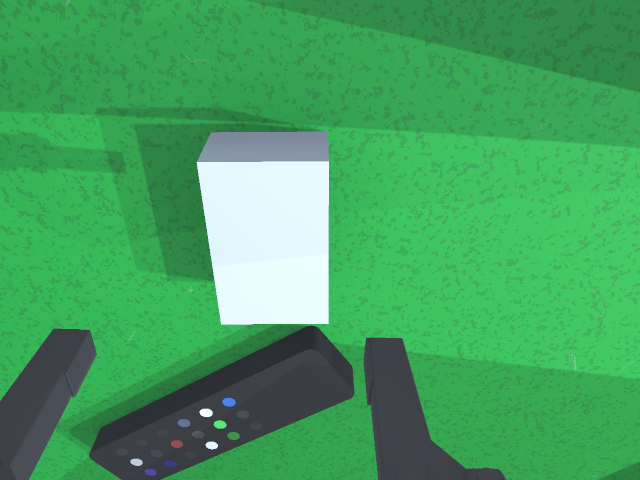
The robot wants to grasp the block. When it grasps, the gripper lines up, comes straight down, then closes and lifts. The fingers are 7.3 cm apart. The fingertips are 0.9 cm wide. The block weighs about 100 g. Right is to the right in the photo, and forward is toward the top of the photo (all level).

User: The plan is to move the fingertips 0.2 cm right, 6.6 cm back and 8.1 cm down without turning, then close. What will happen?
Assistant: The fingers miss it, and close on air.

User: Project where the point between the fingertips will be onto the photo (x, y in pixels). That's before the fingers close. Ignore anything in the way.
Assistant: (272, 323)

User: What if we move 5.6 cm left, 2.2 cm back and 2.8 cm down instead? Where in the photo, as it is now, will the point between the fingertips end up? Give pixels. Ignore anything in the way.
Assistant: (85, 333)

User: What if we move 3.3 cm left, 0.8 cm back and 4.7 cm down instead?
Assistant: (159, 268)

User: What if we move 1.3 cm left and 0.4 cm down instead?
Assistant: (186, 335)

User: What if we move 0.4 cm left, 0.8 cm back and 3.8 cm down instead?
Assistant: (237, 282)

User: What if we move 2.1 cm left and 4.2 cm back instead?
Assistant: (175, 443)

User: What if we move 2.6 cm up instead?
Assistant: (212, 427)

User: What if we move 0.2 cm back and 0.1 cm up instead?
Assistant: (229, 355)
